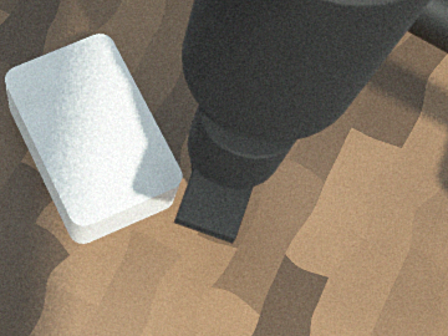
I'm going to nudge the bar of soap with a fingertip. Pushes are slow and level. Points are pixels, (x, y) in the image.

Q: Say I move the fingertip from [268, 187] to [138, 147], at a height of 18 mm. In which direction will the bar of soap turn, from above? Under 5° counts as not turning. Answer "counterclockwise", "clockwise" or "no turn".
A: clockwise
